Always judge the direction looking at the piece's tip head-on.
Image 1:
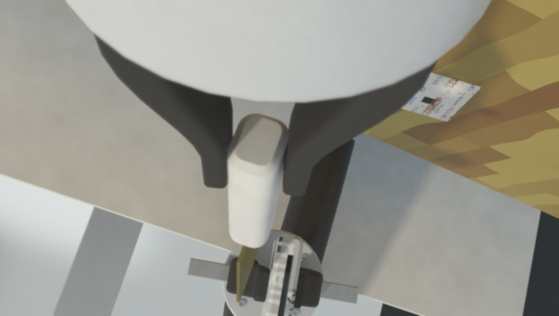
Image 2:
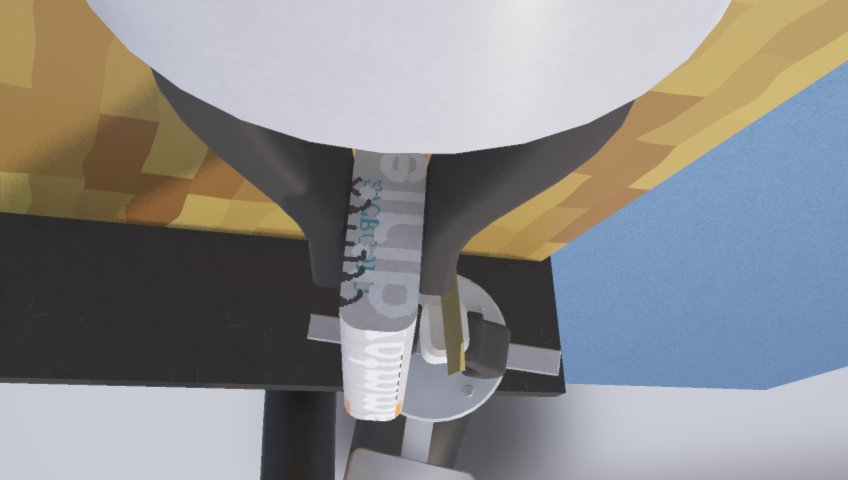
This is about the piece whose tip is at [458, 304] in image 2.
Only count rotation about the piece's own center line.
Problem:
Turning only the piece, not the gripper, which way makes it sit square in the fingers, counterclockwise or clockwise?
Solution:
clockwise
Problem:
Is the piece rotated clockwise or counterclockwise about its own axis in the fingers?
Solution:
counterclockwise
